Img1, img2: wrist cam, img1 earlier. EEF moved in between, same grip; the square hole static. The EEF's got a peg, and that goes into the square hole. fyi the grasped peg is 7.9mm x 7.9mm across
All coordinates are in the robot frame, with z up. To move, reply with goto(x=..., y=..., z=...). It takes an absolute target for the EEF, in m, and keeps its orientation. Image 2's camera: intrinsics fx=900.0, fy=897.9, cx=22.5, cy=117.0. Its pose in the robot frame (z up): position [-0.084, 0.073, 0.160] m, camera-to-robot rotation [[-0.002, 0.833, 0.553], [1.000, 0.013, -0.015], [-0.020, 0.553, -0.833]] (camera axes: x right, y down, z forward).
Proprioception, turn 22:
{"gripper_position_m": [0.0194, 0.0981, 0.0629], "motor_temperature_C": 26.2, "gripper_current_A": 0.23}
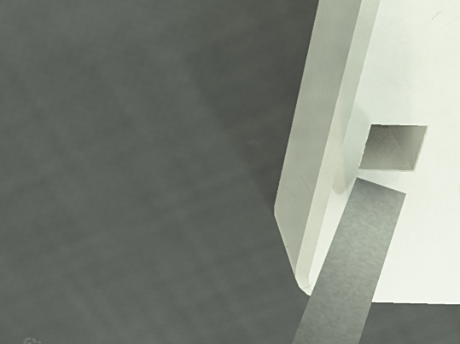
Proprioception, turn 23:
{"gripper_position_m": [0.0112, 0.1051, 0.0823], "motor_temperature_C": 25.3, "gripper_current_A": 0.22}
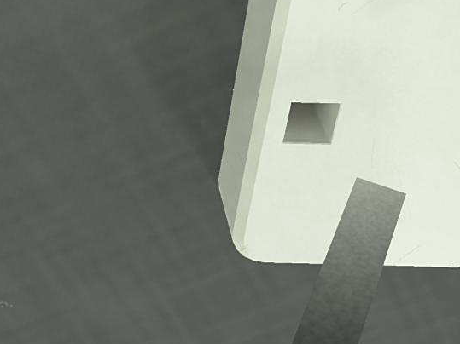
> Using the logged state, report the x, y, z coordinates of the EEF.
[0.0112, 0.1051, 0.0823]

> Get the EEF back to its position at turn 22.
goto(x=0.0194, y=0.0981, z=0.0629)
